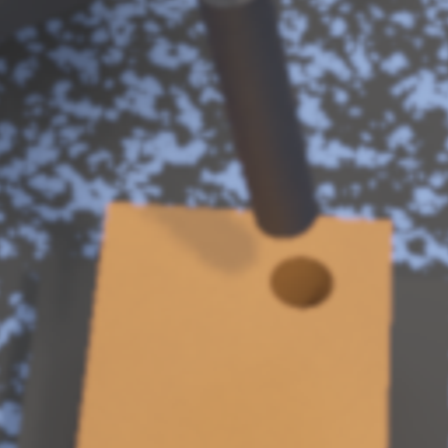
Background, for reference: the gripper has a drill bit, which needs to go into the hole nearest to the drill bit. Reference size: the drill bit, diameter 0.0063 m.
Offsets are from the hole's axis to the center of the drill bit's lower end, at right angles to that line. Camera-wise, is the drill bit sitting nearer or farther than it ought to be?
nearer

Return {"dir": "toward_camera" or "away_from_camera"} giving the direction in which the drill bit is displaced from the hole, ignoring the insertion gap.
{"dir": "toward_camera"}

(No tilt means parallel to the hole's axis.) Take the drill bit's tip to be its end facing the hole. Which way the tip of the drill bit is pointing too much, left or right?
It points too much to the right.

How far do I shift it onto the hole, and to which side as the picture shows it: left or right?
2.0 mm to the right
